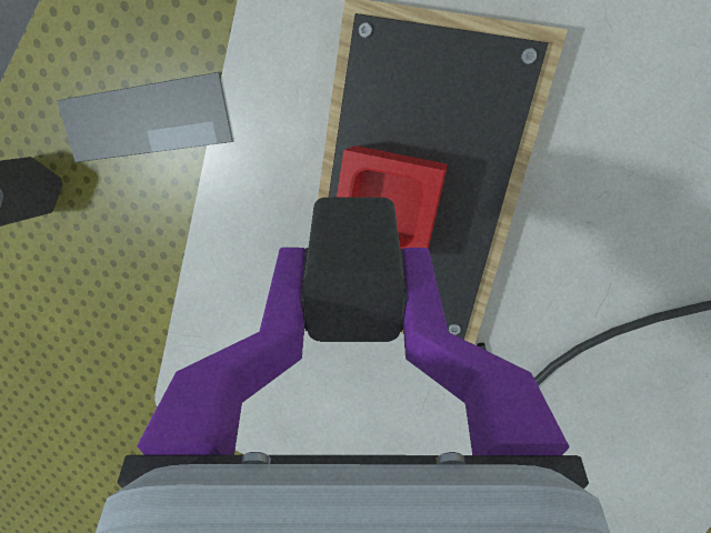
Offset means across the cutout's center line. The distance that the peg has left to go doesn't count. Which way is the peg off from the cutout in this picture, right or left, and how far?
Left, 1 mm

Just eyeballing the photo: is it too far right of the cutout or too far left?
It's too far left.

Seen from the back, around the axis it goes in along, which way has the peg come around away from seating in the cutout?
Counterclockwise

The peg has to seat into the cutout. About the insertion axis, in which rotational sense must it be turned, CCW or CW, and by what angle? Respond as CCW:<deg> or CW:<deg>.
CW:7

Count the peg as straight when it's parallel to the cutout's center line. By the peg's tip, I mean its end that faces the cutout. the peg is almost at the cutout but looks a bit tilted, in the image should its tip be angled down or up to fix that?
its tip should be angled down.

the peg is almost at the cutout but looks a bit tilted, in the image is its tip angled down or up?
its tip is angled up.

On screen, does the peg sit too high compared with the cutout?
Yes

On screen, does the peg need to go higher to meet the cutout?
No

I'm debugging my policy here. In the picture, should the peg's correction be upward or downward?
Downward

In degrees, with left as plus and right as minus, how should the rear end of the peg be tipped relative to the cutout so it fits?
+13°

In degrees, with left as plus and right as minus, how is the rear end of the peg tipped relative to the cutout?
-13°
